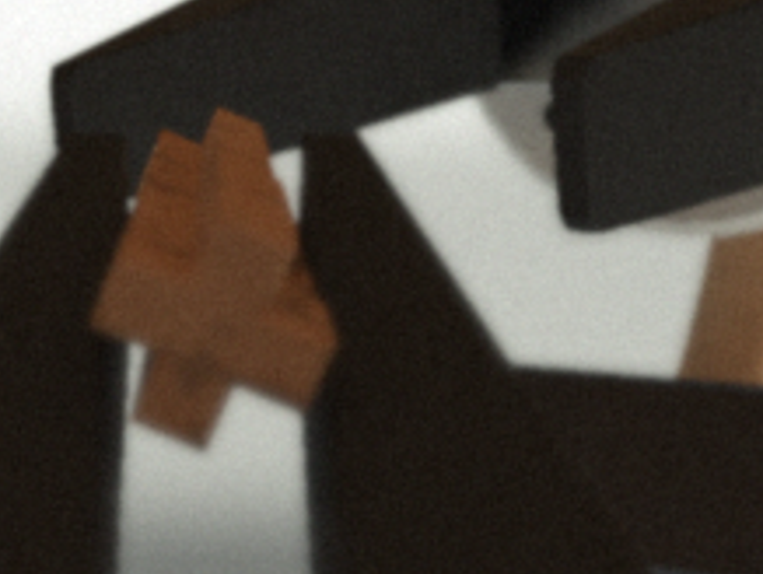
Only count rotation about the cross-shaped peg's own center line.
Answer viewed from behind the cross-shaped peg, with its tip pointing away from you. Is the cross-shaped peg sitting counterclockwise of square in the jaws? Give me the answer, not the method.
No
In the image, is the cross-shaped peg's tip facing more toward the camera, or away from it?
Away
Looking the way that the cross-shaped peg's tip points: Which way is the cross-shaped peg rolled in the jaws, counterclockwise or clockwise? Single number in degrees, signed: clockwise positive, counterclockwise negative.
23
